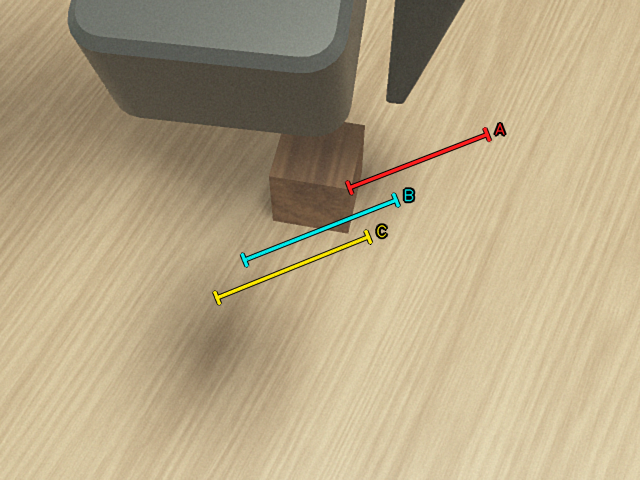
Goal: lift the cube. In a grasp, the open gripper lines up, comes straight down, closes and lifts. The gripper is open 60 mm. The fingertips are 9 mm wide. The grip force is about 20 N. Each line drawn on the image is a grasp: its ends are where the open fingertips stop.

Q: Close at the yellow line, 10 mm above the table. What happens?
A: The fingers miss it, and close on air.

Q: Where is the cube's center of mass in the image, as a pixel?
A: (318, 173)
